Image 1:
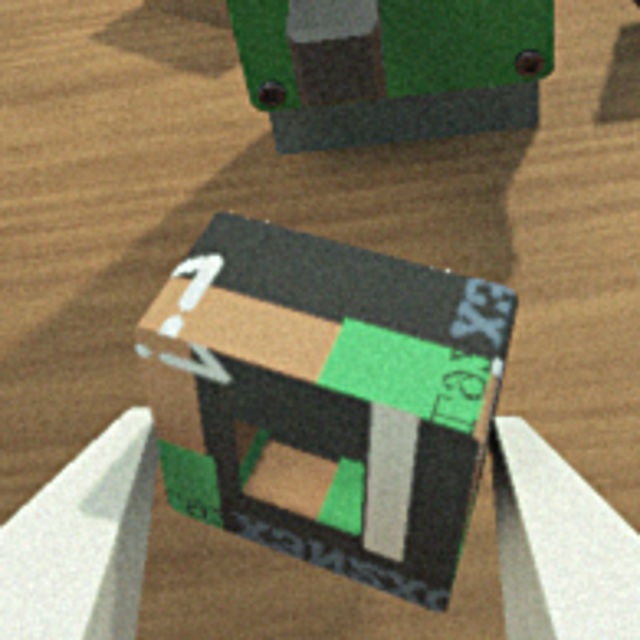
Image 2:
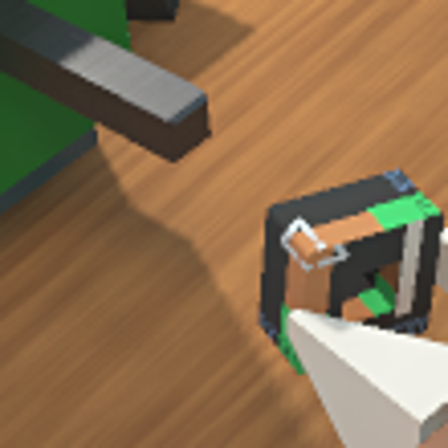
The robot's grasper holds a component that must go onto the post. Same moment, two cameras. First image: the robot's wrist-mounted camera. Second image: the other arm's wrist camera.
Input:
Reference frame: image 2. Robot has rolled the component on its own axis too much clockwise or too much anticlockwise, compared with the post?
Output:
clockwise
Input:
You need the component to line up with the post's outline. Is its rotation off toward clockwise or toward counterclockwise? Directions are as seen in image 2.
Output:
It's off toward clockwise.
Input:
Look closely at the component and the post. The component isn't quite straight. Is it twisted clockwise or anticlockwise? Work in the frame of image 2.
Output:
clockwise
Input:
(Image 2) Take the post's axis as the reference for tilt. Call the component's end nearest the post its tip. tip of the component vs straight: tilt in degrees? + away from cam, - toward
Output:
+13°
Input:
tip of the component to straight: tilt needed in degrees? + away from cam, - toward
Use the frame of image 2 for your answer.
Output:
-13°
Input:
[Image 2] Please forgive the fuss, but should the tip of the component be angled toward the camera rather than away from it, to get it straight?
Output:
Yes
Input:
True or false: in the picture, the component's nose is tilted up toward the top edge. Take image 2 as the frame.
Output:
True
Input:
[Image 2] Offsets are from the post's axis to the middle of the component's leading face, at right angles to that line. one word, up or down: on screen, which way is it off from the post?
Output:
down
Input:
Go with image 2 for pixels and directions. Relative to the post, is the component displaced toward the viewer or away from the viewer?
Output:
Away from the viewer
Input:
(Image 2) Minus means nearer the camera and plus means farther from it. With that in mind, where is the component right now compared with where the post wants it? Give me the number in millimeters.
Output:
+10.5 mm
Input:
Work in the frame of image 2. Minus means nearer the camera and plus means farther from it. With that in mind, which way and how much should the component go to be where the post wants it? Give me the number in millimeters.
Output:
-10.5 mm
